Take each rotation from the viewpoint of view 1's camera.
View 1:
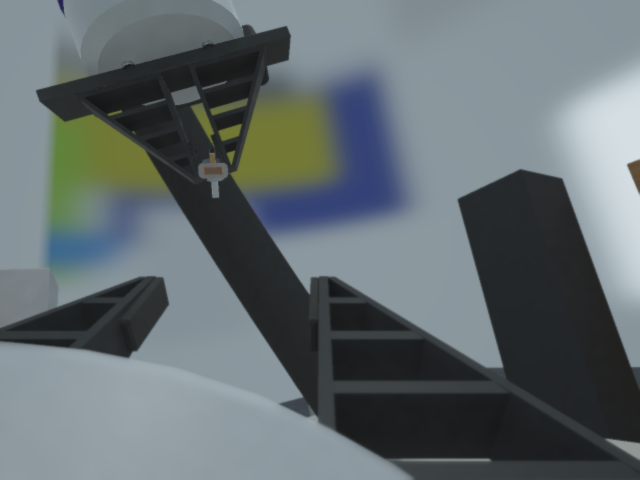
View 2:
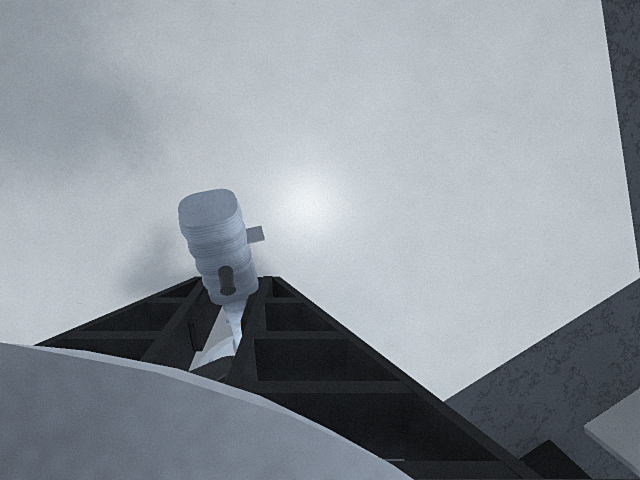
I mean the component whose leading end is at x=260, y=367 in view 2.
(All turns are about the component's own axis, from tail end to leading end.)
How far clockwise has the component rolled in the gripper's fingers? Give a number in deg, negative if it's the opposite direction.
17
